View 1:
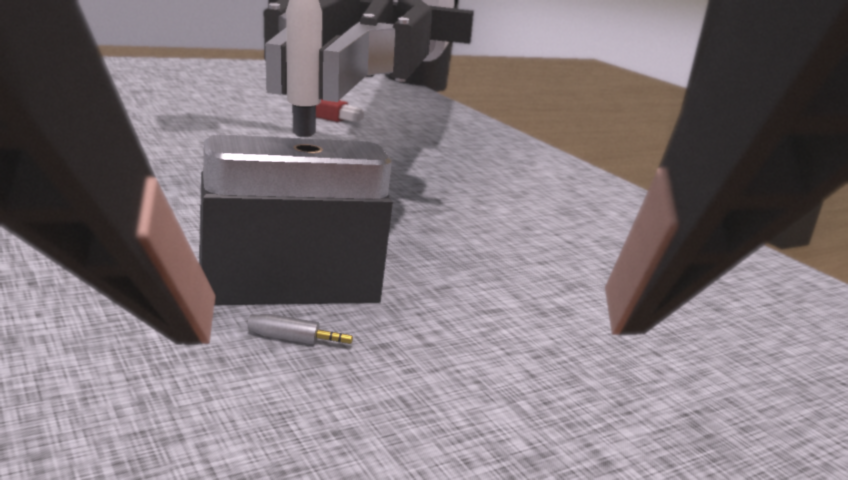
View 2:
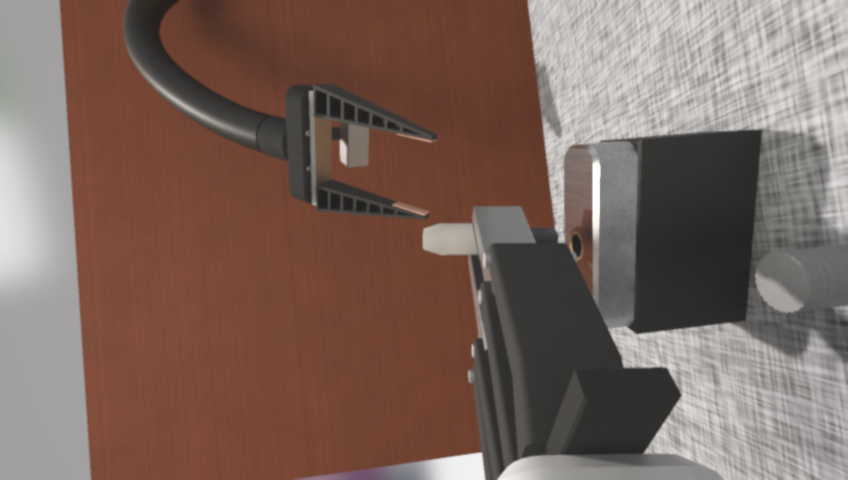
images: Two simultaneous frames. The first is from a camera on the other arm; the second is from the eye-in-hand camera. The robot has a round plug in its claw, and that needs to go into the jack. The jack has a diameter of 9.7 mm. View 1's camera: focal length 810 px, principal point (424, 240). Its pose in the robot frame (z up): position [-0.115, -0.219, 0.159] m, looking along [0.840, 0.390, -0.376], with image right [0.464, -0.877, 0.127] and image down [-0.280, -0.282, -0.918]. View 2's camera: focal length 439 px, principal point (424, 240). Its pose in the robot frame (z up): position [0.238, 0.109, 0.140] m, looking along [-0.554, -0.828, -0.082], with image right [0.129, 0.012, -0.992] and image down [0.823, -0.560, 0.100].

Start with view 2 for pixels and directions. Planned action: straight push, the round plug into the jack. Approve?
No. Tilt the round plug's back end 6° toward the bottom of the picture and 3° toward the viewer, pivoting on its leading end. Move the round plug 4 mm toward the bottom of the picture and 4 mm toward the viewer. Then slide it straight in.
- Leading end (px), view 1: (304, 134)
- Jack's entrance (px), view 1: (308, 148)
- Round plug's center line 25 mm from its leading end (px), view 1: (304, 72)
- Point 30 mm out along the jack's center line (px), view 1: (313, 74)
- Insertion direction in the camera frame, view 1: [-0.13, 0.92, 0.38]
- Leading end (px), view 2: (555, 238)
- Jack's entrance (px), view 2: (576, 245)
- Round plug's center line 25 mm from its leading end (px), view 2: (496, 238)
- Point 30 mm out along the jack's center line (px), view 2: (504, 253)
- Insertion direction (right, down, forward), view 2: [0.99, -0.10, 0.08]
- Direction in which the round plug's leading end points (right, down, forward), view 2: [1.00, 0.00, 0.03]
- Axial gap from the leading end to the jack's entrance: 7 mm
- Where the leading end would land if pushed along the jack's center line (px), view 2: (571, 236)
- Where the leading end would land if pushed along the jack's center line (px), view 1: (302, 151)

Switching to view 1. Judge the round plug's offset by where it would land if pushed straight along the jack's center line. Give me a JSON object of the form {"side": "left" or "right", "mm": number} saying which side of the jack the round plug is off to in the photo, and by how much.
{"side": "left", "mm": 2}
